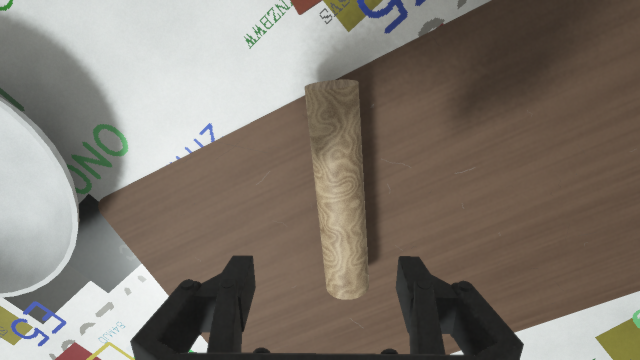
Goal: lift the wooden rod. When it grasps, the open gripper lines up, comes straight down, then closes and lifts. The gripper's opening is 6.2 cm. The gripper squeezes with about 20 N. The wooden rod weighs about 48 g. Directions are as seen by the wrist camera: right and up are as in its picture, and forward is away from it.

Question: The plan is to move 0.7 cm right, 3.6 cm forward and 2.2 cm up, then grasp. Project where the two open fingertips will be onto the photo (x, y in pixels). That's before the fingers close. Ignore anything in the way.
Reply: (278, 215) and (395, 215)

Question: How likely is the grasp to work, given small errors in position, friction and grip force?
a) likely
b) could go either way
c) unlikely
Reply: c
